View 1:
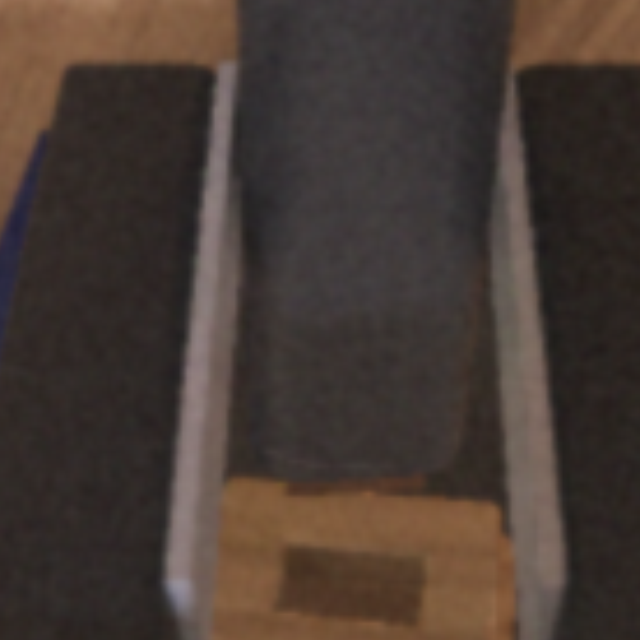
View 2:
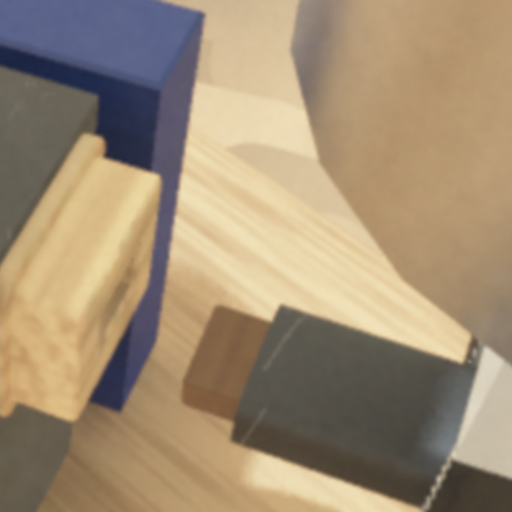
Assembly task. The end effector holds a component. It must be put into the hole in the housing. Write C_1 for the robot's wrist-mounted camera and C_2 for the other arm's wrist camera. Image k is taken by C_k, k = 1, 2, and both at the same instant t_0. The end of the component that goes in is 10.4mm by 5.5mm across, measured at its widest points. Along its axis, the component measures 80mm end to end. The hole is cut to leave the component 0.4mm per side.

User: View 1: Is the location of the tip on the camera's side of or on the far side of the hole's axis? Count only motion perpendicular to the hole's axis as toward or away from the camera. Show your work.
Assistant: View 1: tip at [351, 465], hole at [351, 581]
View 2: tip at [197, 353], hole at [118, 300]
Let g be the gap along the axis, d the offset away from view 1's camera, and s the offset to the right in view 1
s ≈ -0.4 mm
In view 1 it looks 9.1 mm out along the axis: 0.48 g + 0.88 d = 9.1
In view 2 it looks 10.1 mm out along the axis: 0.98 g + 0.16 d - 0.12 s = 10.1
Solving: g = 9.4 mm, d = 5.2 mm
=> Far side

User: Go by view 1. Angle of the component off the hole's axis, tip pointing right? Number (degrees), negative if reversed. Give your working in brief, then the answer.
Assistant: Tip at [351, 465]
30 mm back along its center line: [363, 202]
If it were straight, that would be at [363, 202]
The difference has a component of 0.0 px right
At about 16.06 px/mm, that's 0.0 / 16.06 = 0.0 mm
Its tail end leans asin(0.0 / 30) = 0° that way
=> 0

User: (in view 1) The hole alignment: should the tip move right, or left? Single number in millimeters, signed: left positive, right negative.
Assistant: -0.4

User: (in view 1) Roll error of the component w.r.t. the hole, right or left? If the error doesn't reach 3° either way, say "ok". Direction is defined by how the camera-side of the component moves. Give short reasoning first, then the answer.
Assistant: Across its tip, its midline runs from [287, 468] to [416, 461]
Matched to the hole, that would run from [287, 457] to [416, 471]
So it's rolled about 12° right
=> Right

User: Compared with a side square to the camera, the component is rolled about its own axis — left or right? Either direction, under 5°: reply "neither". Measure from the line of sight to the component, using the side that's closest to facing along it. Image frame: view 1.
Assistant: Right

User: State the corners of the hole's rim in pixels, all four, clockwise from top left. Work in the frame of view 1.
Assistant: [286, 540], [426, 555], [419, 623], [275, 607]

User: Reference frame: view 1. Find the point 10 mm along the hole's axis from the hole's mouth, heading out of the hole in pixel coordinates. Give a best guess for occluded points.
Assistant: [355, 518]

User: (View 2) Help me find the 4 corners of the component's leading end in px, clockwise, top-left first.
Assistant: [214, 305], [212, 329], [181, 401], [182, 379]

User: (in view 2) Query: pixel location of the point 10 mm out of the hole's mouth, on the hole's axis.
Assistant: [205, 329]

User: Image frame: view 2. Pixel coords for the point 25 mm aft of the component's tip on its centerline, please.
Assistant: [421, 429]

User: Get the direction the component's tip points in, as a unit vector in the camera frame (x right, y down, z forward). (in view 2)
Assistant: [-0.91, -0.34, 0.24]

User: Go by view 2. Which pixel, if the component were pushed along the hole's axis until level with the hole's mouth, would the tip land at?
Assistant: [117, 326]

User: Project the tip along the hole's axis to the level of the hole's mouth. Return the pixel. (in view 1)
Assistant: [349, 527]

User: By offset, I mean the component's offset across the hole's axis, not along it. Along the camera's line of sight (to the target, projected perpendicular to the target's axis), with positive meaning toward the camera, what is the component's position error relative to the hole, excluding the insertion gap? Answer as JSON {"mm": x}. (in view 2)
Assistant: {"mm": -4.4}

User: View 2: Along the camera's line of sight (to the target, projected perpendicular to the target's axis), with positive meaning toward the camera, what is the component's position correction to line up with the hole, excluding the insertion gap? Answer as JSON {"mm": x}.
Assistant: {"mm": 4.4}
